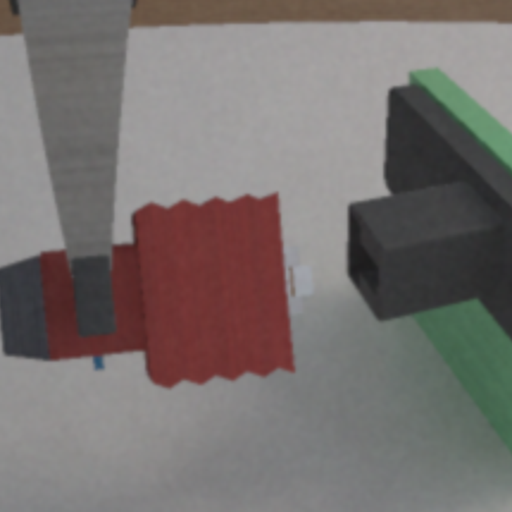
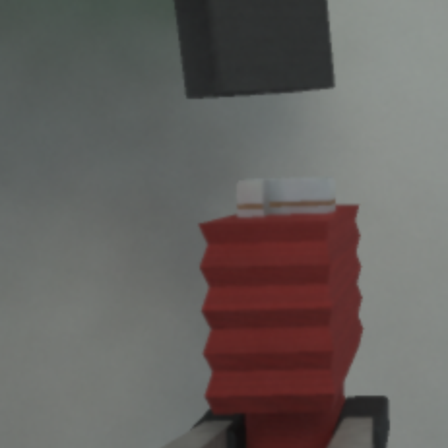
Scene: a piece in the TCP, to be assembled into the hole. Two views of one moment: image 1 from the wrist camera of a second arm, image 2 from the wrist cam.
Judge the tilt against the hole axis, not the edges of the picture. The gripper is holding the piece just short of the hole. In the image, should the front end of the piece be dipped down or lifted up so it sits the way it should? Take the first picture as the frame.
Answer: up

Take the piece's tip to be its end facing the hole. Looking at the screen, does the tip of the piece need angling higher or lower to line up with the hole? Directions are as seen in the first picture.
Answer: Higher

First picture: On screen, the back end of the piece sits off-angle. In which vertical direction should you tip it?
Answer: Down

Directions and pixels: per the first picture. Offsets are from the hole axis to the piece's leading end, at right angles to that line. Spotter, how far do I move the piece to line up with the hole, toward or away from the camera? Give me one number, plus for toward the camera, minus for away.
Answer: -4 mm

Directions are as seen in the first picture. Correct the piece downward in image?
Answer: No

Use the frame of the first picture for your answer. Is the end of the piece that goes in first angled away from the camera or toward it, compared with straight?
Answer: toward

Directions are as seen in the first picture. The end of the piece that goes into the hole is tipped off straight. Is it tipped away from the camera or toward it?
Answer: toward
